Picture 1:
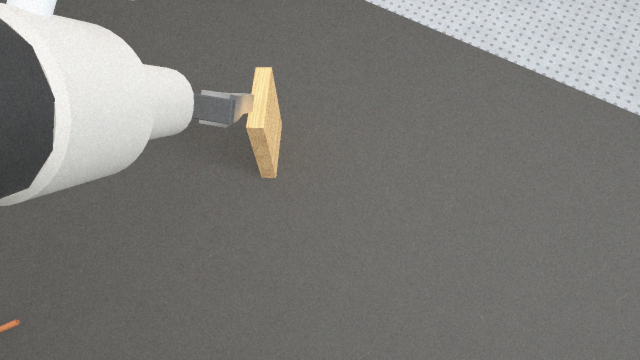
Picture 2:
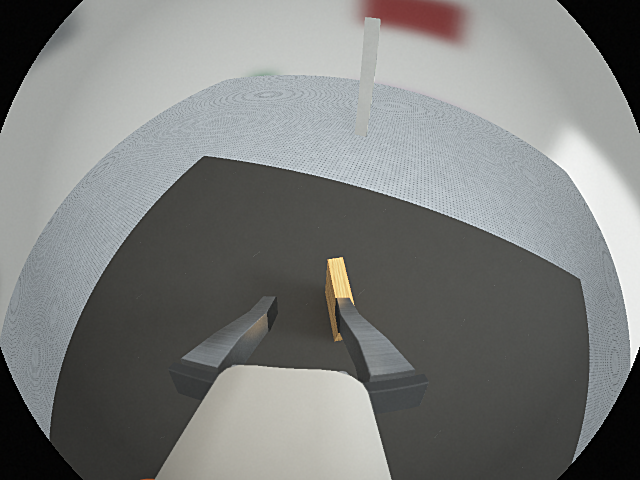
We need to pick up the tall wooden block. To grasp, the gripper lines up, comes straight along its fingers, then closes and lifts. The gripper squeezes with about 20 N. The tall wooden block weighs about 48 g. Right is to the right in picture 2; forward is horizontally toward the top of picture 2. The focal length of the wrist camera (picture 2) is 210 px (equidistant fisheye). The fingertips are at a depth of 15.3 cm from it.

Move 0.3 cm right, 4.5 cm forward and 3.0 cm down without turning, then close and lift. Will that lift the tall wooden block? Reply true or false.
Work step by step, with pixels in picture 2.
Open fingertips: [289, 271] and [334, 271]
Their height above the table: 7.2 cm
Way in: a finger hits the tall wooden block at [347, 284].
Answer: false
